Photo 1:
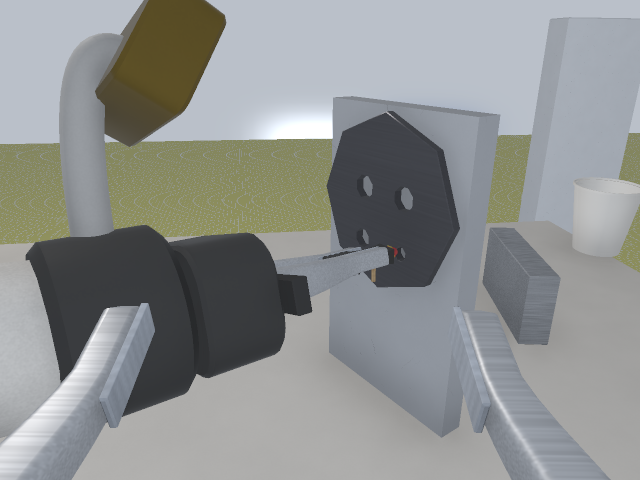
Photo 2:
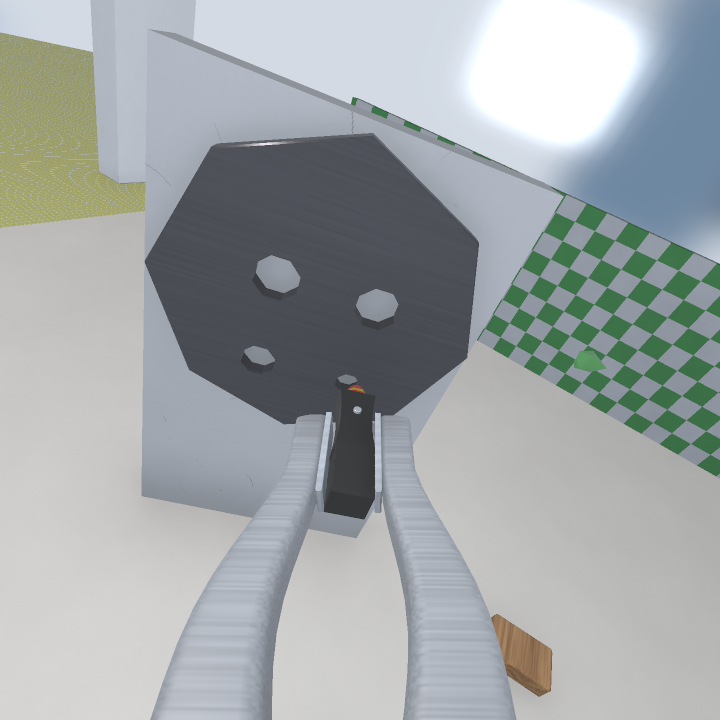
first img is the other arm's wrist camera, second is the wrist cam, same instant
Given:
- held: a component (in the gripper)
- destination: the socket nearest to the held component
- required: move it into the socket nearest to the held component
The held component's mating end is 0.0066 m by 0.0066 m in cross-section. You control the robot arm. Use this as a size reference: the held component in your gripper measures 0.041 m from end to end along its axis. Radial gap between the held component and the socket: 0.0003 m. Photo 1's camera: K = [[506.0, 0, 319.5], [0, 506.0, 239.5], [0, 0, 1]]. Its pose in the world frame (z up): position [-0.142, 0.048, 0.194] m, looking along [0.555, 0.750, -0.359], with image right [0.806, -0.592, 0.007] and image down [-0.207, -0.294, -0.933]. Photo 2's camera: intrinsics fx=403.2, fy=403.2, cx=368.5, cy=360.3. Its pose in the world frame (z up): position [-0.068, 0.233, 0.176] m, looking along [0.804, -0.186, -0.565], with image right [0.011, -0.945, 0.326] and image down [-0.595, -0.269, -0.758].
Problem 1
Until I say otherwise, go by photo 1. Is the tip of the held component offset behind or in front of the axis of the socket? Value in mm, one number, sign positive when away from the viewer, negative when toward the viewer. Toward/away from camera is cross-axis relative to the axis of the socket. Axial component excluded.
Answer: -3.5

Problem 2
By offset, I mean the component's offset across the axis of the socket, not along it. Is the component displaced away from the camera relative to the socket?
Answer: No
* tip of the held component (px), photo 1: (395, 251)
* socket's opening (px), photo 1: (399, 254)
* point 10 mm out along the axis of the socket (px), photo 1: (385, 258)
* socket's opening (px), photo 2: (347, 384)
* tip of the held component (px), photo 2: (355, 388)
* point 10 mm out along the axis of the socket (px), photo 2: (345, 405)
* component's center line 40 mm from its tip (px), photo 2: (349, 500)
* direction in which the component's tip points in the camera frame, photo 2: [0.01, -0.57, 0.82]
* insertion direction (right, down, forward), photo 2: [0.01, -0.59, 0.80]
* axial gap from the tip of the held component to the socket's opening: 5.3 mm
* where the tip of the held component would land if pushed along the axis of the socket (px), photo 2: (356, 378)
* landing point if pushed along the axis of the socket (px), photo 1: (402, 248)
